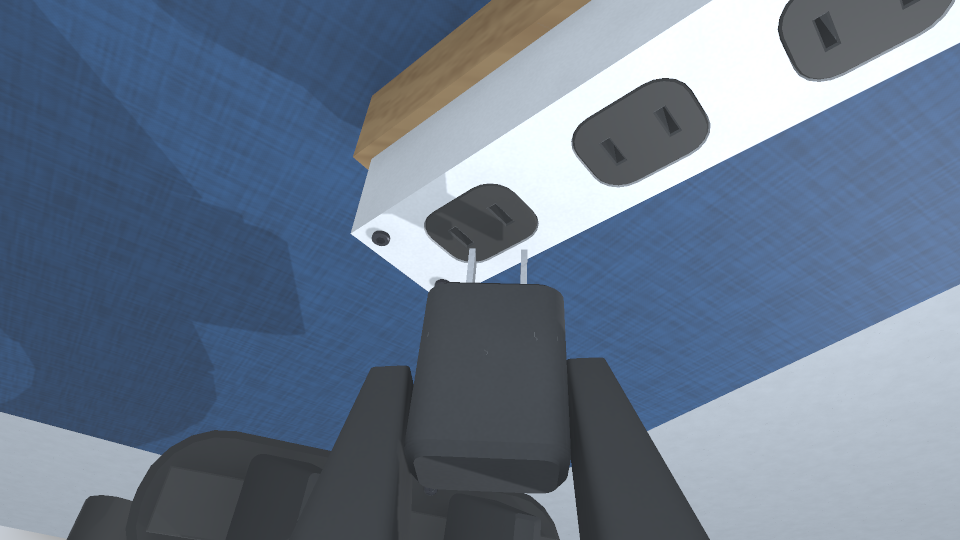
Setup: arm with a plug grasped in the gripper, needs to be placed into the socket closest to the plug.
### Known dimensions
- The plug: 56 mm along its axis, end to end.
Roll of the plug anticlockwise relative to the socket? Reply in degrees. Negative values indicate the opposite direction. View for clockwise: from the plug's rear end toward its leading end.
-38
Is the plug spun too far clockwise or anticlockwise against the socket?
clockwise
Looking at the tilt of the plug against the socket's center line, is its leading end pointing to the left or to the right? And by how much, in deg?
1° right
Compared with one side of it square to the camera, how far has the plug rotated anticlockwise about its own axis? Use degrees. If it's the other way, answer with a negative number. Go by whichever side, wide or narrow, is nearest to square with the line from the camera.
3
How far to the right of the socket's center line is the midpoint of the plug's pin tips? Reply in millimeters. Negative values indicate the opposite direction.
5
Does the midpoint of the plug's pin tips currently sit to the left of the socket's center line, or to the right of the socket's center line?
right
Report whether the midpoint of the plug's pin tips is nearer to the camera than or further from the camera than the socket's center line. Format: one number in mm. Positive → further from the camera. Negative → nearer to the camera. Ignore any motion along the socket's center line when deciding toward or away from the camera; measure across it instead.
6
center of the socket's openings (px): x=480, y=226
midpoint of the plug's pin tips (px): x=498, y=256
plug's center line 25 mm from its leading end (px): x=494, y=339
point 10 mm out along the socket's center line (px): x=478, y=256
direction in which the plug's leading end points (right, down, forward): [0.05, -0.74, 0.67]
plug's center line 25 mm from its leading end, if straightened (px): x=495, y=339
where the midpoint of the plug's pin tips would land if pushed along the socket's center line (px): x=499, y=243
